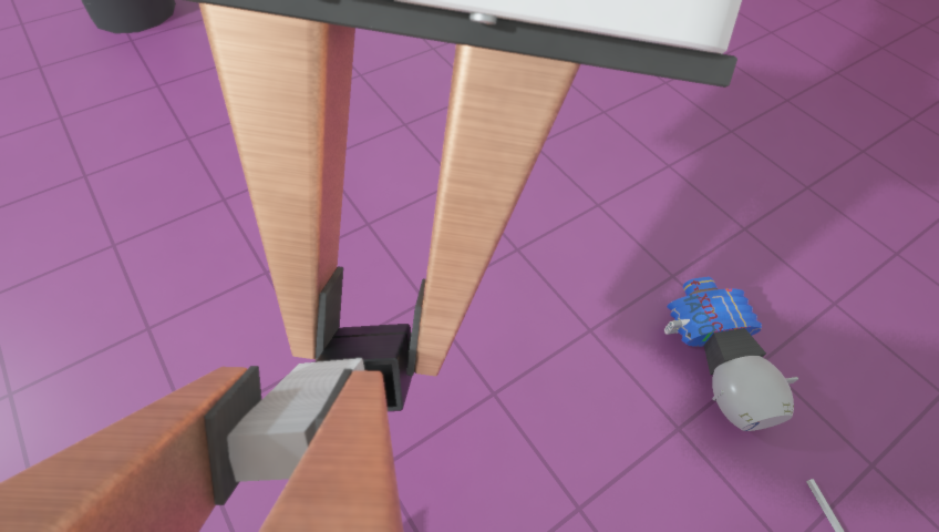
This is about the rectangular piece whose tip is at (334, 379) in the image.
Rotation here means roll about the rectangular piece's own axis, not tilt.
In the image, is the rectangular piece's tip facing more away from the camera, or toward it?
Away
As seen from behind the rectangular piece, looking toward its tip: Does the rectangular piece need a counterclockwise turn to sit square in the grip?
No
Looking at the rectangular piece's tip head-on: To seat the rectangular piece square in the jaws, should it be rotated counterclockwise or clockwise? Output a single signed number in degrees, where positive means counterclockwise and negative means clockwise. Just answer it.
10
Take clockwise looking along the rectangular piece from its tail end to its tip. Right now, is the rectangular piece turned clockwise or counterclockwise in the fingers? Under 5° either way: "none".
Counterclockwise
